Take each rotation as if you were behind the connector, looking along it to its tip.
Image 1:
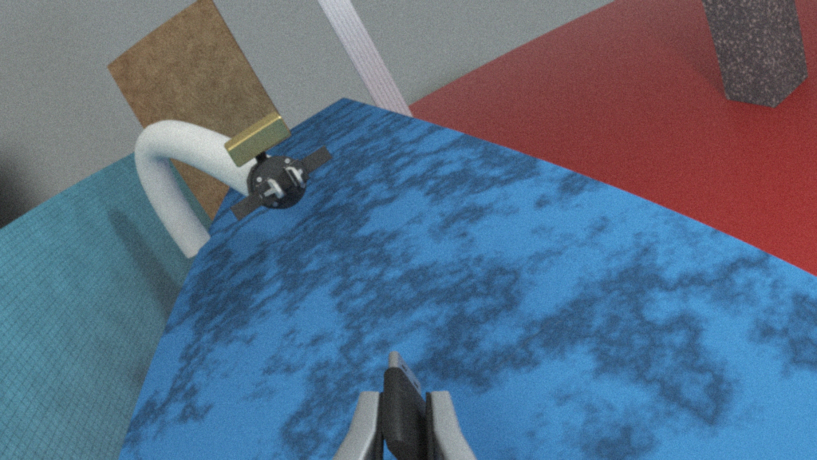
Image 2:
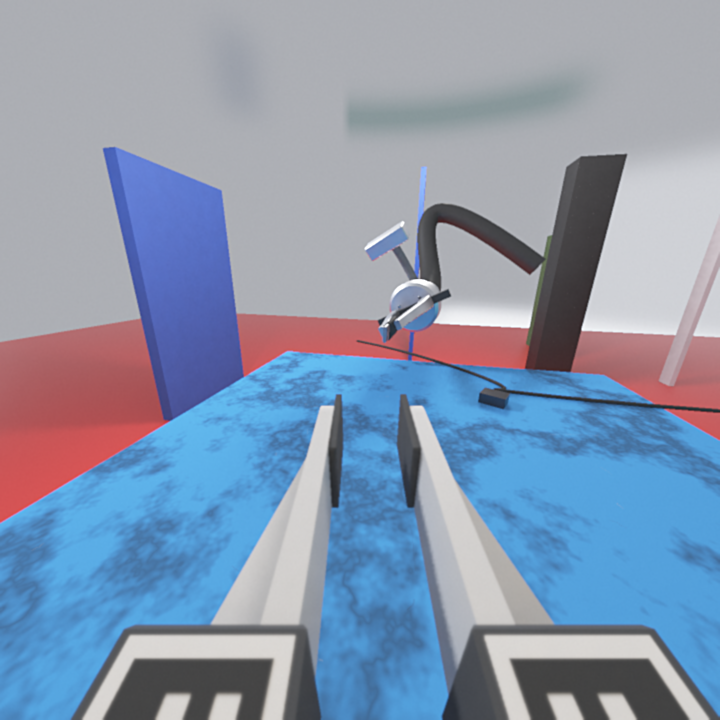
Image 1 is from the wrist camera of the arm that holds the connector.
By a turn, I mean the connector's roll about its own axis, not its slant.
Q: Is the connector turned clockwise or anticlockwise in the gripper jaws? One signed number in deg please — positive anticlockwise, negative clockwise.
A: 28.3
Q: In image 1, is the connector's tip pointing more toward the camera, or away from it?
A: away
